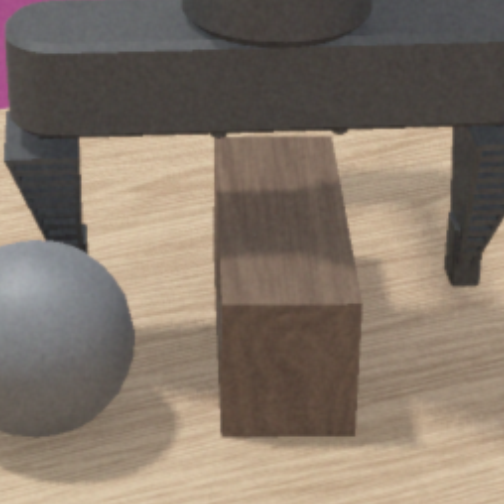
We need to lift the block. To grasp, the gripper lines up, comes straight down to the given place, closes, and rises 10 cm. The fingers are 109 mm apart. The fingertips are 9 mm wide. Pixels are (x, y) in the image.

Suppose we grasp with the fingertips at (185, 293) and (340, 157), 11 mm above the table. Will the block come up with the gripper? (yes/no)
no
